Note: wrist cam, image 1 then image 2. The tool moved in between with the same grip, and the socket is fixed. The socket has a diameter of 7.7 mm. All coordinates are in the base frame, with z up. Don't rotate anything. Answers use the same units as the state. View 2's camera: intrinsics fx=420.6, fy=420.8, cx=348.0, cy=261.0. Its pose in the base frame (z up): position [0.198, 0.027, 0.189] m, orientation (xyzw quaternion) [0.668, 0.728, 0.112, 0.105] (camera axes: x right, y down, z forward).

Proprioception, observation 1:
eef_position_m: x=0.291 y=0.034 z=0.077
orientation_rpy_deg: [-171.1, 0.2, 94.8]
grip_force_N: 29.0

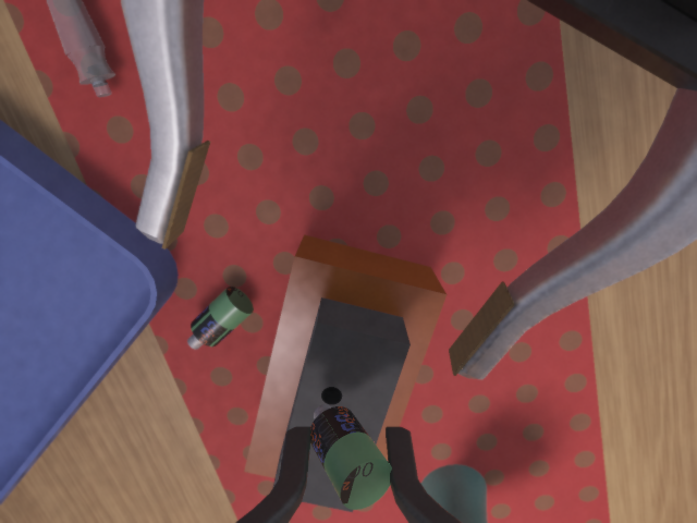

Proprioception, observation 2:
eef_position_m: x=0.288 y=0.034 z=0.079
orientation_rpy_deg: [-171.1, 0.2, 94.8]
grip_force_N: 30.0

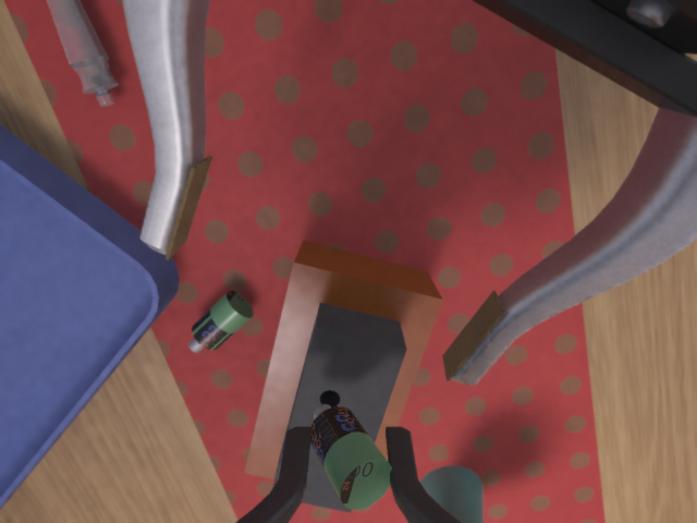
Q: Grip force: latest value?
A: 30.0 N

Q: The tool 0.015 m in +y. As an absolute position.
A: x=0.288 y=0.049 z=0.079
